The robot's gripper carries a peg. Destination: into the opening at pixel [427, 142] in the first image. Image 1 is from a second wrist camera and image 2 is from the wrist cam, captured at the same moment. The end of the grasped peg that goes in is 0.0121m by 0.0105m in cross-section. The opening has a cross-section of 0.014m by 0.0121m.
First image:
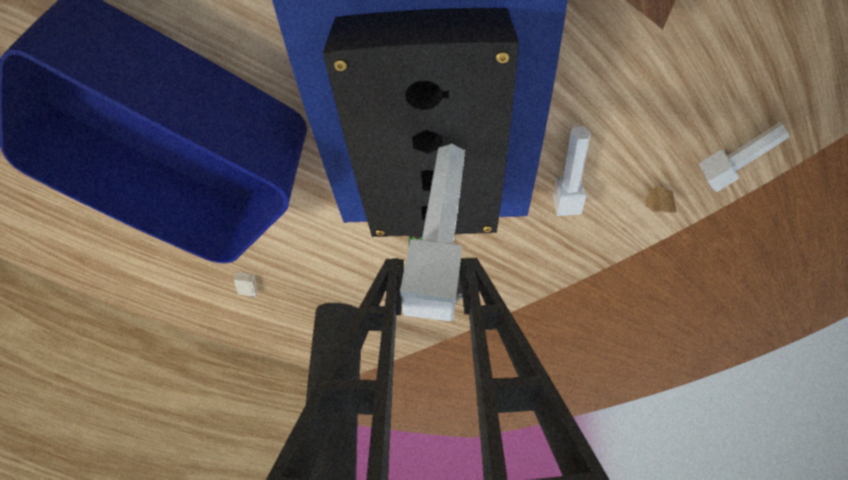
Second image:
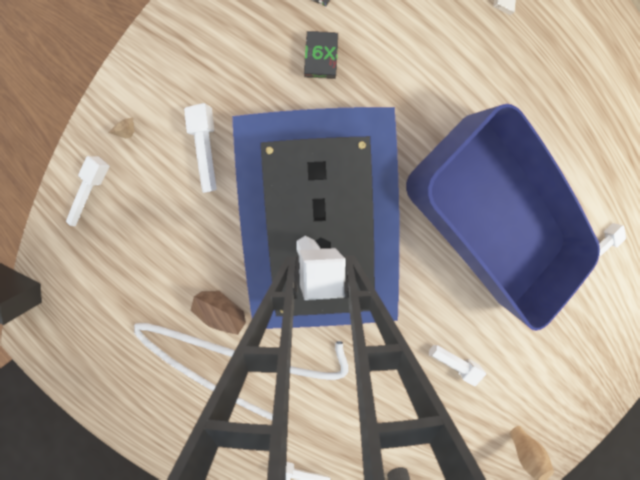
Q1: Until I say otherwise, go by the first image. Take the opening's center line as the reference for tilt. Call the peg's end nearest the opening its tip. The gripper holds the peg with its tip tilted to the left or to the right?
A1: The tip is tilted to the right.
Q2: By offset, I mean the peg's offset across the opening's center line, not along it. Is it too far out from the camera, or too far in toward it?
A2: Too far out from the camera, 3 mm.
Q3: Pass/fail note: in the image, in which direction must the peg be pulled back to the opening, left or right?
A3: Left
